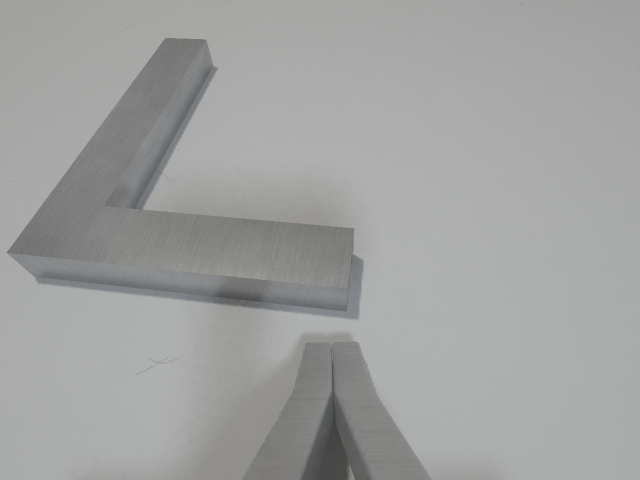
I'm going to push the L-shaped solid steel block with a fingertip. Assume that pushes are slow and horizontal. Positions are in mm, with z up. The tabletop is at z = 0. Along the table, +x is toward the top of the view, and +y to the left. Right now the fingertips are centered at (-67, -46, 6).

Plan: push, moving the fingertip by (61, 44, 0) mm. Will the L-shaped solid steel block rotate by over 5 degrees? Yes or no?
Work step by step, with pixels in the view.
The push goes from (332, 358) to (222, 215).
In the view, it goes mostly up.
The center of mass is at (164, 174). Projected to the push's height, it's at (166, 178).
The push's line passes right of the center of mass.
Pushing up, right of the center of mass, turns it counterclockwise.
Answer: Yes

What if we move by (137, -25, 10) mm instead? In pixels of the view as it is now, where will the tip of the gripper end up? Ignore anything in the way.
(377, 84)

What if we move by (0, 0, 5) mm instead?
(333, 352)
